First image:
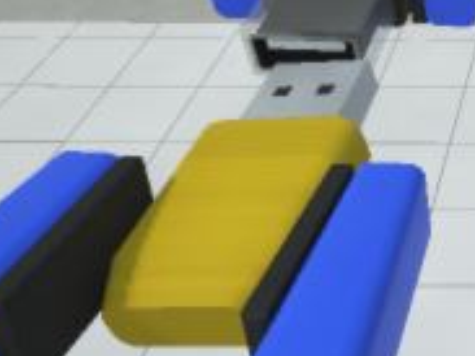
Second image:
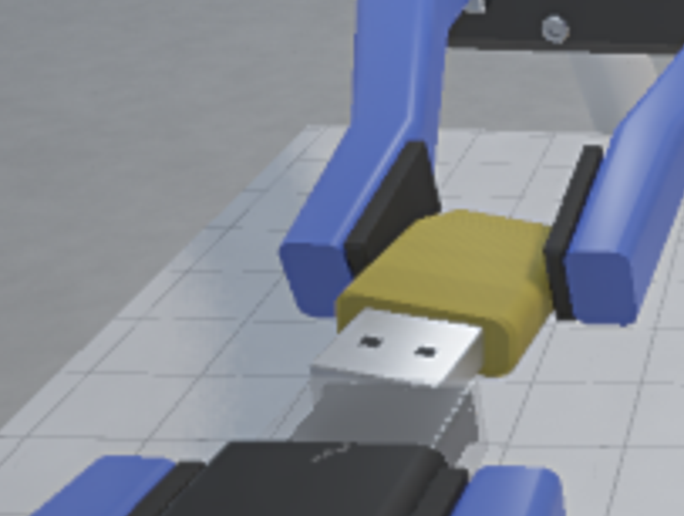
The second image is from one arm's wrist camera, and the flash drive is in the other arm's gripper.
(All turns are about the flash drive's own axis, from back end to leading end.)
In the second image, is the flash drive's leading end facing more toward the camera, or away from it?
Toward

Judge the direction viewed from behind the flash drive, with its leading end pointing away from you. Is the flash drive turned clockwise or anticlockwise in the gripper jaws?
Anticlockwise

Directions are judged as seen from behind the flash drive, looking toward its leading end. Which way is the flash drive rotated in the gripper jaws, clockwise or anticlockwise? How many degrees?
Anticlockwise, 8°
